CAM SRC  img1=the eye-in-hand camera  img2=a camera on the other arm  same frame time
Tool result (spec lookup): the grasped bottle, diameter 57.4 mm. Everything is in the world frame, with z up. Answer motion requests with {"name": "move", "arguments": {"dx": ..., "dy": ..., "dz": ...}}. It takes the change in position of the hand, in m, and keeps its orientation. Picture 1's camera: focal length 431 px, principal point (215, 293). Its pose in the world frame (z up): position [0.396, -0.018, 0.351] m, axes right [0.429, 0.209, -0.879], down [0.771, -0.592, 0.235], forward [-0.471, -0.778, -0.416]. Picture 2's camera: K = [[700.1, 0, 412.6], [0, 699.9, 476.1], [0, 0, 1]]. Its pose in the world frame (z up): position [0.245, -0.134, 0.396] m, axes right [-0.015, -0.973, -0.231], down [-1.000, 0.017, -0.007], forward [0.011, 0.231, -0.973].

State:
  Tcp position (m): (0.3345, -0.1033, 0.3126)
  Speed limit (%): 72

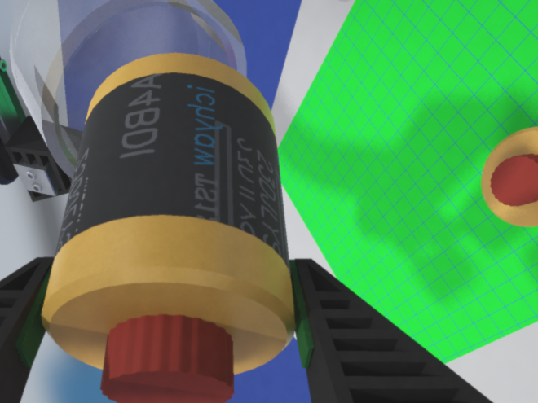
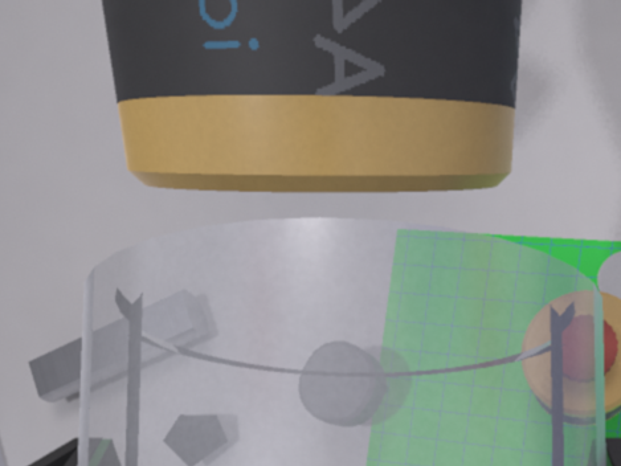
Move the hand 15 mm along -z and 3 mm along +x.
{"name": "move", "arguments": {"dx": 0.0030, "dy": 0.0000, "dz": -0.0150}}
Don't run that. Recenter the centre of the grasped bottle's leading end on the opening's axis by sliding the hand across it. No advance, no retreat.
{"name": "move", "arguments": {"dx": -0.0001, "dy": -0.0041, "dz": -0.0009}}
